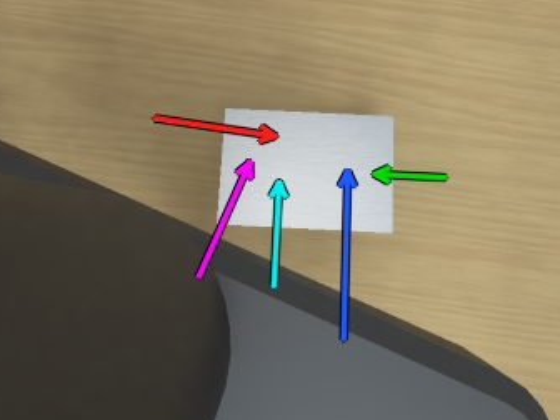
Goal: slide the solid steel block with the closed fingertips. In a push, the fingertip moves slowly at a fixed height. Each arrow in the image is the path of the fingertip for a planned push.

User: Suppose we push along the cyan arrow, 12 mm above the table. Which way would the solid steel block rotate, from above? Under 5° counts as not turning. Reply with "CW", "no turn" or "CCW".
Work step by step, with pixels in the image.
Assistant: The push goes from (273, 286) to (279, 182).
In the image, it goes mostly up.
The center of mass is at (305, 172).
The push's line passes left of the center of mass.
Pushing up, left of the center of mass, turns it clockwise.
Answer: CW
